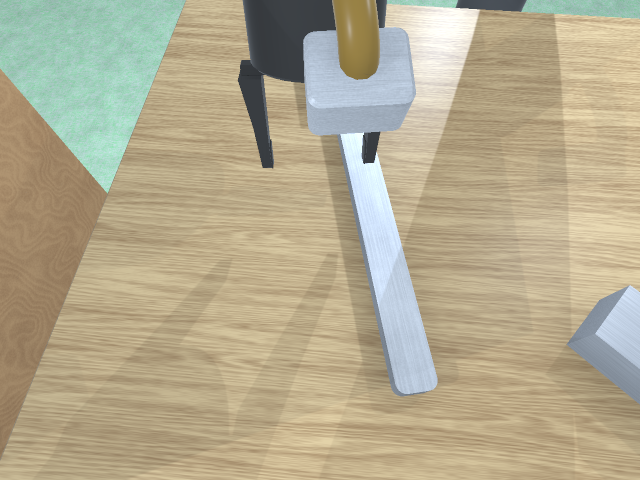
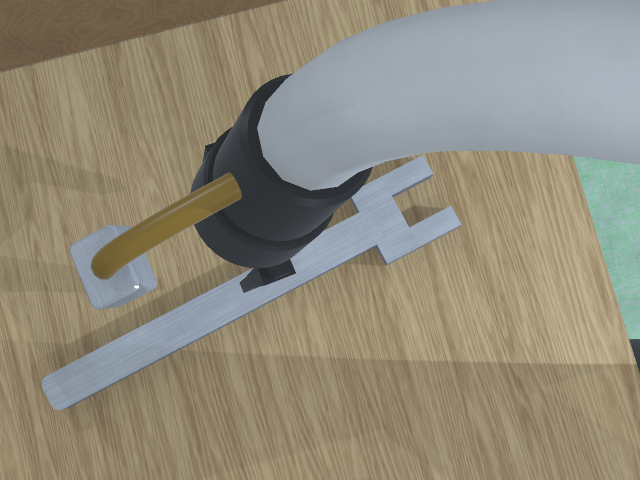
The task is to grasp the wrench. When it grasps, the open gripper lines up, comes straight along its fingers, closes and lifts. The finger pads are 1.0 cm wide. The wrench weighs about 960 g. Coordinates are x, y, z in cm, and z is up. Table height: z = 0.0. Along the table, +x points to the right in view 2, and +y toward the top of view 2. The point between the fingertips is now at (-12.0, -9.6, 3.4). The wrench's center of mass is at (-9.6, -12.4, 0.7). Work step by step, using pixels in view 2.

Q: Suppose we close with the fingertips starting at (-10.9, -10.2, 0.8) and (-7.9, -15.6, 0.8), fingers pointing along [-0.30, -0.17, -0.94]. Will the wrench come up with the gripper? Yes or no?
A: Open fingertips: (247, 250) and (292, 330)
Their height above the table: 0.8 cm
Way in: clear.
The fingers overlap it by 0.9 cm from their tips.
Width at the pads: 2.4 cm
Once gripped, the pads press on it head-on.
Weight: about 960 g
Center of mass: (266, 282)
The pads can hold that.
Answer: Yes
